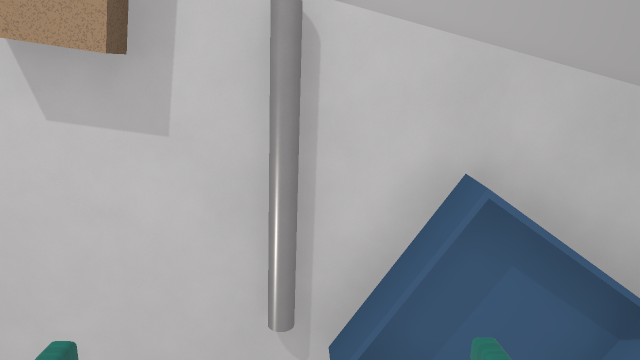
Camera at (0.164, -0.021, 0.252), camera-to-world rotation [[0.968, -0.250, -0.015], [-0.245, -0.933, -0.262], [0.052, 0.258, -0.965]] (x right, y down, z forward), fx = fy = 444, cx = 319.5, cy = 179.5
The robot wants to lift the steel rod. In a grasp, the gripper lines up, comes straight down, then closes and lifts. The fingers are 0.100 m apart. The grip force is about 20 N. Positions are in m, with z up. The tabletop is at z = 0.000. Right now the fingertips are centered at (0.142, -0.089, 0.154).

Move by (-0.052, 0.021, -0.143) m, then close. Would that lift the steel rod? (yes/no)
no
